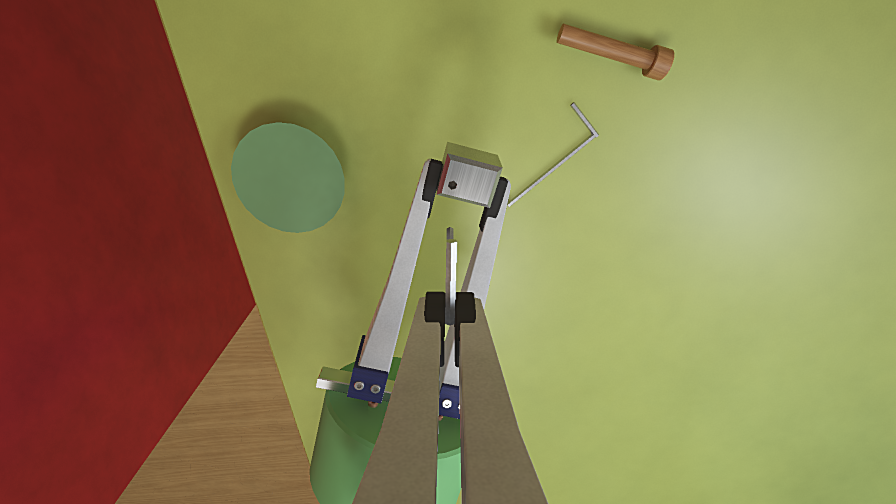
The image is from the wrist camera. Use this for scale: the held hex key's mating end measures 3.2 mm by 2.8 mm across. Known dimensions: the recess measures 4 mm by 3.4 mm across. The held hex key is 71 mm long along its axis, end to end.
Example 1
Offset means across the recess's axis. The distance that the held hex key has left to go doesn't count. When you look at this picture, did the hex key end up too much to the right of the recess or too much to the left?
left
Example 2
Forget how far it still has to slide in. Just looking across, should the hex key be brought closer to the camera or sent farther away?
closer
